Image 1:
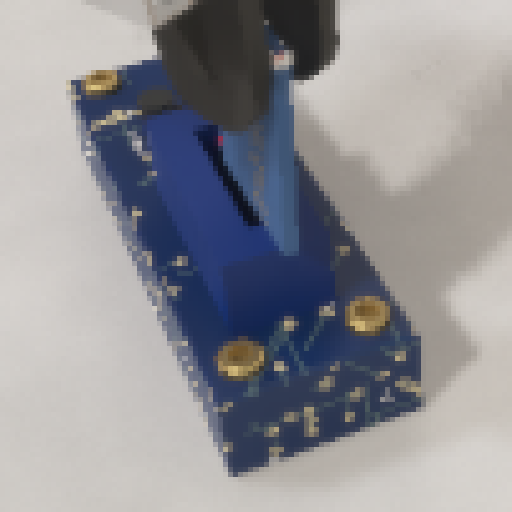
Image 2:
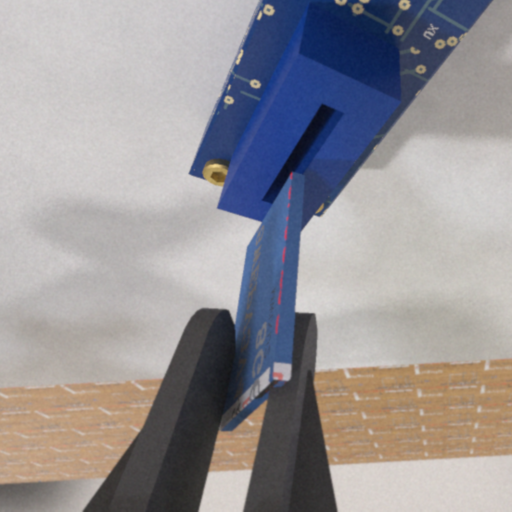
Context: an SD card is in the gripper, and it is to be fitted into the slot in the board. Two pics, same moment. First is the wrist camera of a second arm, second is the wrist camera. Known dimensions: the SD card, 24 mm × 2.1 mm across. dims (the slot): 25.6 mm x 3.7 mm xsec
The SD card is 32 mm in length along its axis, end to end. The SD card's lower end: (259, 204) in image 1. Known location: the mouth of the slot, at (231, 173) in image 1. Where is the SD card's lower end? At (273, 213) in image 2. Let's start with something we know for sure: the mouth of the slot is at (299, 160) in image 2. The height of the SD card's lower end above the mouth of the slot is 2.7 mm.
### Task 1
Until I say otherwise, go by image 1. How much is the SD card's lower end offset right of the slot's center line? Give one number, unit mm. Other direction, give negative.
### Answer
3.3

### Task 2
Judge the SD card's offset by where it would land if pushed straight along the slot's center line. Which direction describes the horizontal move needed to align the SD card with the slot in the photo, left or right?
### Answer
Left

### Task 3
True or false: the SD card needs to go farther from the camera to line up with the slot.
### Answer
True

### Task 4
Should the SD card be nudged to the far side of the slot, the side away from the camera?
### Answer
Yes

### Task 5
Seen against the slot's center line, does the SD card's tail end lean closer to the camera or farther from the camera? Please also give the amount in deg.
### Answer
farther, 1 degree

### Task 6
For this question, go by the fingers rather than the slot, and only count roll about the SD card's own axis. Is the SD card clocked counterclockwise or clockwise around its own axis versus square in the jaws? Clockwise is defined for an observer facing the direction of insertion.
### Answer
clockwise

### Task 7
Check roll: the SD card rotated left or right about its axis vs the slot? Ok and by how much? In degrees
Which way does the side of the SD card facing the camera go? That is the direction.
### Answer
right, 1 degree

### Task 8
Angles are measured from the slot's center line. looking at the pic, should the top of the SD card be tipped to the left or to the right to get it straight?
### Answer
left

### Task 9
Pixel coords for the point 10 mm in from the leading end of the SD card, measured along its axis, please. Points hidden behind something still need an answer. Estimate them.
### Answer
(255, 147)

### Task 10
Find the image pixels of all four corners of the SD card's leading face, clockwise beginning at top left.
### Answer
(222, 159), (236, 156), (298, 253), (284, 257)

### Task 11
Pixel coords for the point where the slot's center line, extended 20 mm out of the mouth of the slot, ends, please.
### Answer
(213, 61)

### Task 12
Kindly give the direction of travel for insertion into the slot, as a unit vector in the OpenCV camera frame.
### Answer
[0.03, 0.76, 0.65]

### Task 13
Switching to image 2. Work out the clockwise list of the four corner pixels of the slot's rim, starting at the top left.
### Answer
(321, 103), (344, 113), (281, 206), (261, 200)

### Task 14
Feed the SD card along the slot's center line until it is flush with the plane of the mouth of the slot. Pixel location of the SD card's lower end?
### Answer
(275, 201)

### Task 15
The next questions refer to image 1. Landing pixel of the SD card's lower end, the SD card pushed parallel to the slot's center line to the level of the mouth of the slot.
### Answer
(261, 218)

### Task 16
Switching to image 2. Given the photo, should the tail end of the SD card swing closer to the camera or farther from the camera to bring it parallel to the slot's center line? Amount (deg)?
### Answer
closer, 1 degree
